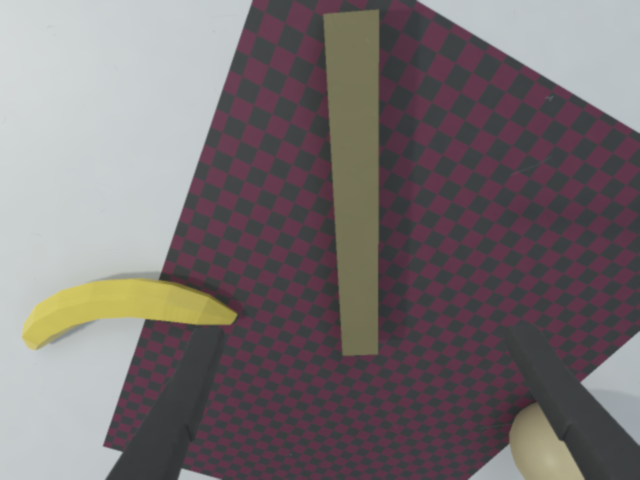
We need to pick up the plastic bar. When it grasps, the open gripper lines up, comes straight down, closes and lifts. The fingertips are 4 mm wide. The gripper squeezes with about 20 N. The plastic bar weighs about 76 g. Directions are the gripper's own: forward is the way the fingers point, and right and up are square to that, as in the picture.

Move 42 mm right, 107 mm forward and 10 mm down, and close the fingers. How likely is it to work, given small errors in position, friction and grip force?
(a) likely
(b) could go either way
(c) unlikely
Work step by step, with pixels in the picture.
Open fingertips: [347, 216] and [499, 213]
Their height above the table: 10 mm
Way in: a finger hits the plastic bar at [346, 218].
Answer: c
